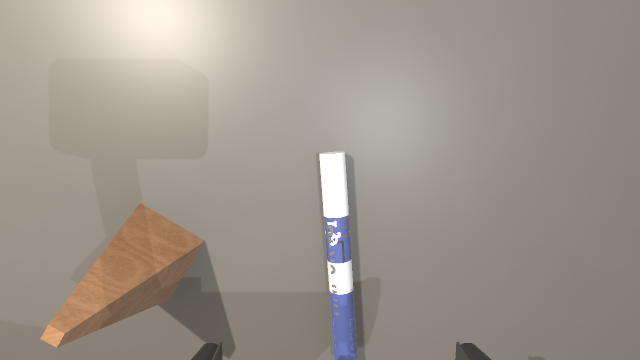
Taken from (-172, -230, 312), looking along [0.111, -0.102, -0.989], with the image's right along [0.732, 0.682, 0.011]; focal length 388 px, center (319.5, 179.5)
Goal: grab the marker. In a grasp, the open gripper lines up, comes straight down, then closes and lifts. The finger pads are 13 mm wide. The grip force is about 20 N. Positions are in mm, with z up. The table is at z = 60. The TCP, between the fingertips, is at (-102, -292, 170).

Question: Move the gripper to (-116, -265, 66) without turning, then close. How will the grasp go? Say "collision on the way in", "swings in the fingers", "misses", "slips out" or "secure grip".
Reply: secure grip
